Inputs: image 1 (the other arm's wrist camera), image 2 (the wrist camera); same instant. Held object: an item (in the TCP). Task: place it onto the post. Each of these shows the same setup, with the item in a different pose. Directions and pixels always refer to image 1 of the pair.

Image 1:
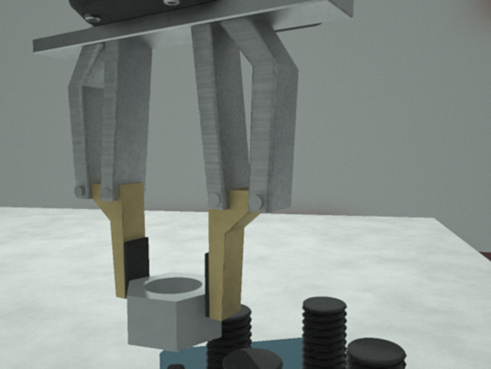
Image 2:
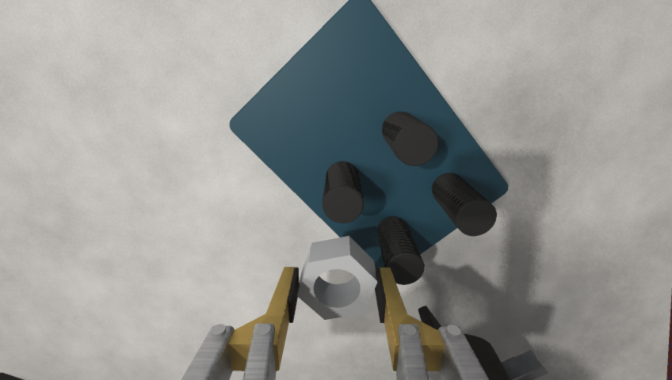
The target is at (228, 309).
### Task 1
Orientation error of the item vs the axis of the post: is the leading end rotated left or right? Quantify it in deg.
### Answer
0 deg
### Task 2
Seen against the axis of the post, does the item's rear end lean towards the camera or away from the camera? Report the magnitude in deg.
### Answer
0 deg
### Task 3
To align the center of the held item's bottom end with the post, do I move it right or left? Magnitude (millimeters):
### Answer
21 mm right
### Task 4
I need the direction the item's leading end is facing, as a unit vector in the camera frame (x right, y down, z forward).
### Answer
[0.00, 1.00, 0.07]
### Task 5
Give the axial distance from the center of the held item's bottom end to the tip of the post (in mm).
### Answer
2

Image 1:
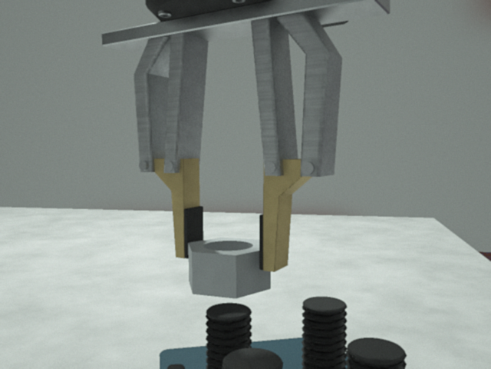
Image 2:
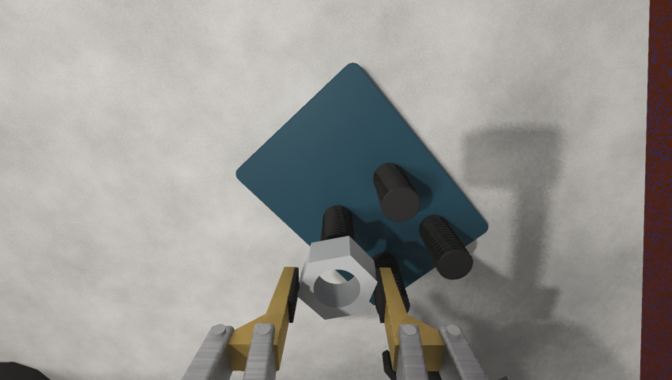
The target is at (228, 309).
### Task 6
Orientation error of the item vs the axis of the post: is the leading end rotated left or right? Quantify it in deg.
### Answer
0 deg
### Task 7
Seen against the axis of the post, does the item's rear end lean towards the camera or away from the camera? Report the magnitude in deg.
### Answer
0 deg
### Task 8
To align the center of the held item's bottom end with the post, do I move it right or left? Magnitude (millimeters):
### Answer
0 mm
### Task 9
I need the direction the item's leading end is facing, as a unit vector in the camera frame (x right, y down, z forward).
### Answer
[0.00, 1.00, 0.07]
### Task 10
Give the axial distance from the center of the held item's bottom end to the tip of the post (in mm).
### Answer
11

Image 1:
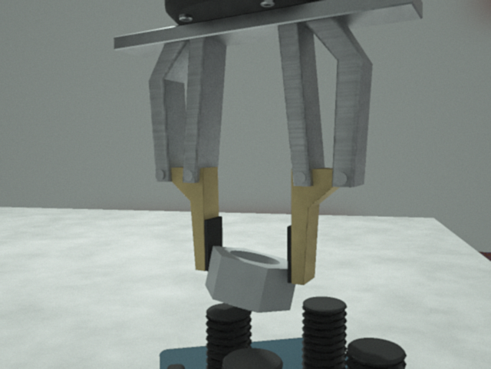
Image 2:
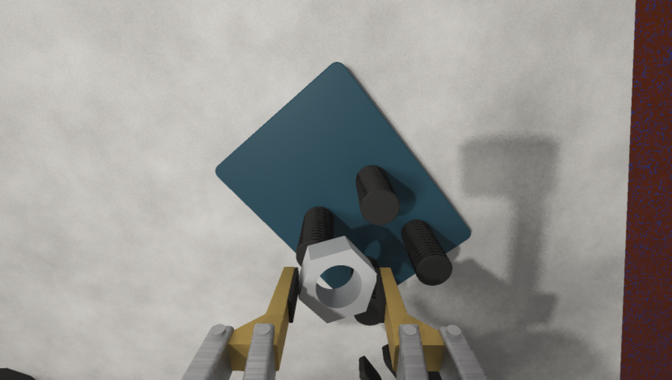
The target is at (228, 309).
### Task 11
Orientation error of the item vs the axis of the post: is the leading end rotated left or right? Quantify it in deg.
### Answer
12 deg left
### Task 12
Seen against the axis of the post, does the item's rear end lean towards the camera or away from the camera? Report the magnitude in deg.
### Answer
3 deg away
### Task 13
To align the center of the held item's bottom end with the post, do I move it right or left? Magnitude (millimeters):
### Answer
7 mm left
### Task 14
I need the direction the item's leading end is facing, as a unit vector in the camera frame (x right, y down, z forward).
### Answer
[-0.21, 0.98, 0.01]
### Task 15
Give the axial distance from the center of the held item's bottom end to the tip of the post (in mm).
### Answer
7

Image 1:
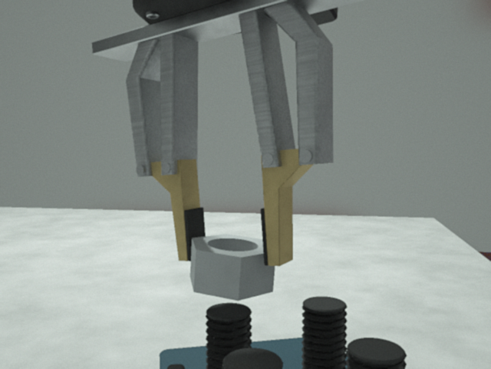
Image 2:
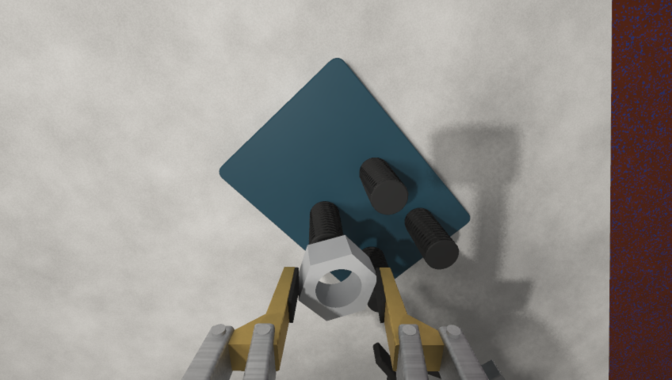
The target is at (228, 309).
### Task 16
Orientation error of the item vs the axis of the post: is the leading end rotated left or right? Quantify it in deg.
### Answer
4 deg left
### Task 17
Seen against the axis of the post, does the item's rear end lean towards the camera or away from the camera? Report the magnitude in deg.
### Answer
3 deg towards
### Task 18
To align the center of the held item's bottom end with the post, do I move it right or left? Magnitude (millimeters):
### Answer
1 mm left
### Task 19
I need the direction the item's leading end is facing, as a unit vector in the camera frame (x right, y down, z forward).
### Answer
[-0.07, 0.99, 0.12]
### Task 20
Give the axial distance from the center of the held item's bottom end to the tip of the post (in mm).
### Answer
12

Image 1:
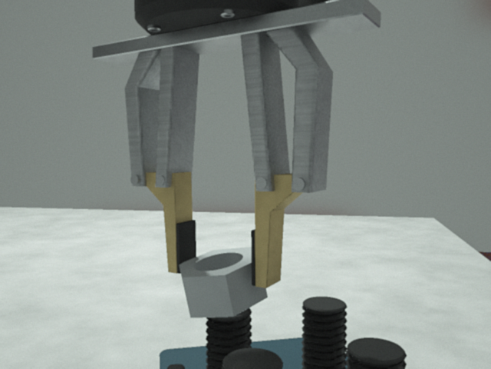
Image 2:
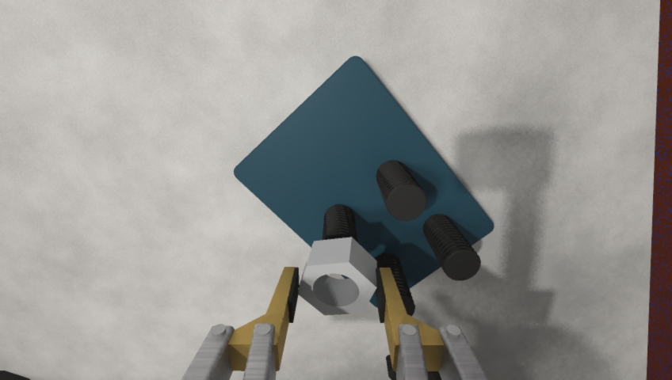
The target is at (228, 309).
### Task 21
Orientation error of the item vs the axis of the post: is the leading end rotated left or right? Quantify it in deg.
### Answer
11 deg right
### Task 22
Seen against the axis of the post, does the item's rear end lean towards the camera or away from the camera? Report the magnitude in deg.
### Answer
4 deg towards
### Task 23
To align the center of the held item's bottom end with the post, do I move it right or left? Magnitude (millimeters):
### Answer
1 mm right
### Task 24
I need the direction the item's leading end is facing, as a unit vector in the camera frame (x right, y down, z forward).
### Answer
[0.19, 0.97, 0.15]
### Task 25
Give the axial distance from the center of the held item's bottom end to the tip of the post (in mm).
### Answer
5
